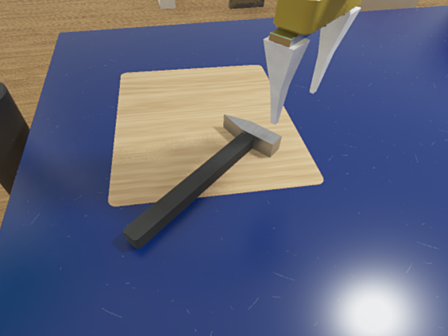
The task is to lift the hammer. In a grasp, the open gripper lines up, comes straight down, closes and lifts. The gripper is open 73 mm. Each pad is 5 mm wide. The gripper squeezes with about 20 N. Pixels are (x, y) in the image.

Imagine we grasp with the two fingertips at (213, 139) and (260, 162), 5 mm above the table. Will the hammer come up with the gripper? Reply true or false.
true
